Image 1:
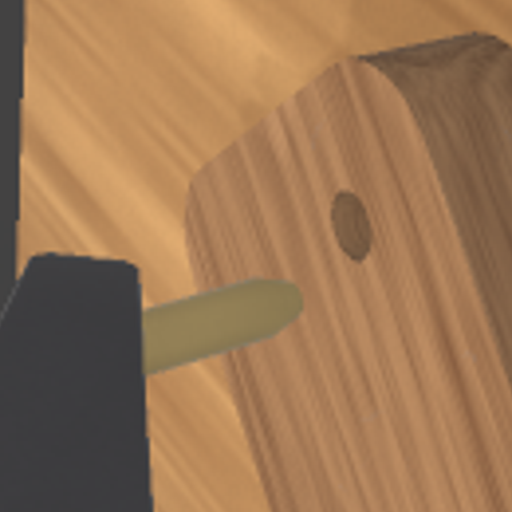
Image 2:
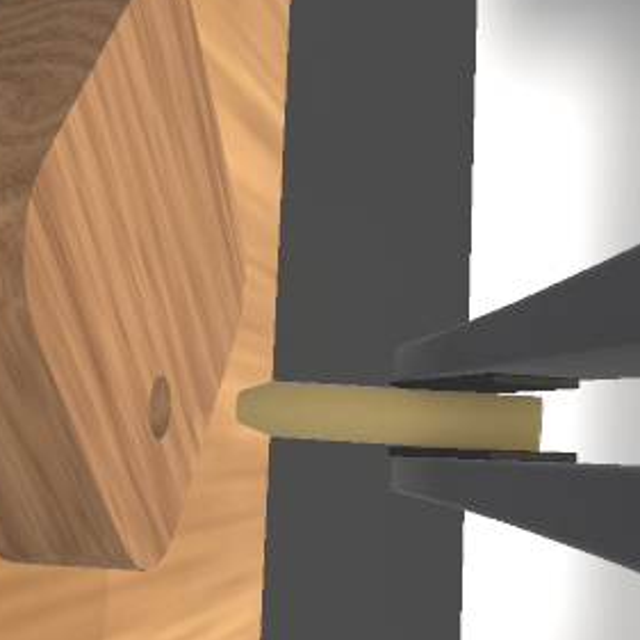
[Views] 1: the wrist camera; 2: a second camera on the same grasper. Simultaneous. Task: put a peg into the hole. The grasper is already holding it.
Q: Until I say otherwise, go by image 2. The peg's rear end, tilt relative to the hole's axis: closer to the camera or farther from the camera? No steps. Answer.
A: closer
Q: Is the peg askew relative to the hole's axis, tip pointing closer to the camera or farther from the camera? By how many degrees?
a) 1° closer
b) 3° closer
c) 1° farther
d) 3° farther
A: d
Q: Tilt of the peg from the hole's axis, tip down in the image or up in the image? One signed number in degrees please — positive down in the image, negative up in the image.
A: -1
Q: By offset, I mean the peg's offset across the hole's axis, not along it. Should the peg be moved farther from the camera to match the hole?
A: Yes
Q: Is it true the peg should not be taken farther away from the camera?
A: No
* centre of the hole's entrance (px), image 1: (351, 226)
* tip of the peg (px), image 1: (292, 298)
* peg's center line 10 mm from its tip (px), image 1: (187, 330)
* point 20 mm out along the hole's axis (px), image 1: (145, 279)
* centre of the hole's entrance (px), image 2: (160, 407)
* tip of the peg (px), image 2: (240, 406)
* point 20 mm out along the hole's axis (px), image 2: (361, 416)
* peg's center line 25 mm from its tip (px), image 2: (512, 423)
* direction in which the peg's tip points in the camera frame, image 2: [-0.99, -0.06, 0.15]
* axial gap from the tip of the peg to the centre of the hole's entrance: 9.9 mm
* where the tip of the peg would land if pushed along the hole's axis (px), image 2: (136, 402)
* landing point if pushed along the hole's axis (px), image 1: (393, 270)
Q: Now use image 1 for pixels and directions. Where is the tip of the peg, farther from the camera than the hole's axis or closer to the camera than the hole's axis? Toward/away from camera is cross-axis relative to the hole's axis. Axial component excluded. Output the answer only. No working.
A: closer
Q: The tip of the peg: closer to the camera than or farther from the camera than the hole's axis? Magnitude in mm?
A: closer, 4.7 mm
